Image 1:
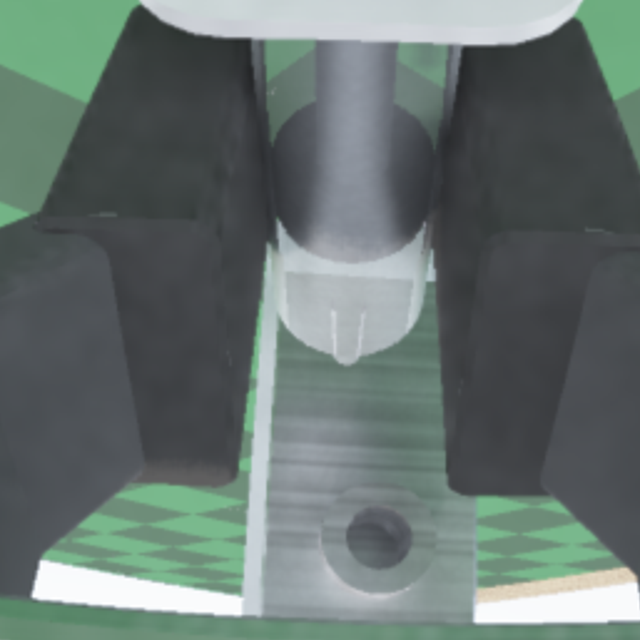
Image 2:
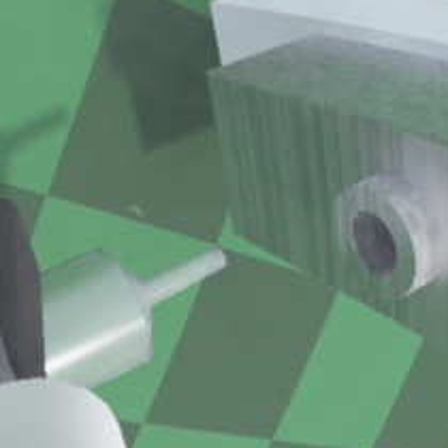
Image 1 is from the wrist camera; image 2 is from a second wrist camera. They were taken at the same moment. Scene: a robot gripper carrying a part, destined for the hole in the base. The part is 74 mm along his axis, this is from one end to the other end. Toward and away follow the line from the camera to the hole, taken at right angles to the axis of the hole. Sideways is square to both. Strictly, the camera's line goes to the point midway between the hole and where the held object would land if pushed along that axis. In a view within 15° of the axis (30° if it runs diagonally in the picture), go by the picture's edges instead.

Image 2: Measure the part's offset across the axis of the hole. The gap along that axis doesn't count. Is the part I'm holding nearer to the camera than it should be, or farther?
It's farther than it should be.
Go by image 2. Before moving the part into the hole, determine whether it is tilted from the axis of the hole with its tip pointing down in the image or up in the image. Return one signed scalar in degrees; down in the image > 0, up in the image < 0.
-1
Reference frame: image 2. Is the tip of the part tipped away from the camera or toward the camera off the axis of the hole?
Toward
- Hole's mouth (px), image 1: (379, 537)
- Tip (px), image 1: (346, 353)
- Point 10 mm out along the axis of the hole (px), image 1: (391, 519)
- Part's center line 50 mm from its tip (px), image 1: (356, 33)
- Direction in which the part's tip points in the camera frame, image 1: [0.01, 0.53, 0.85]
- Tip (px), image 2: (219, 255)
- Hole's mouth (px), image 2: (372, 243)
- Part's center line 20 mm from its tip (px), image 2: (78, 324)
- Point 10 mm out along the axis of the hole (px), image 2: (305, 278)
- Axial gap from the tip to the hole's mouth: 8 mm
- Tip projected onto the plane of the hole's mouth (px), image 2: (270, 231)
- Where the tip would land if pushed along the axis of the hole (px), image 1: (340, 378)
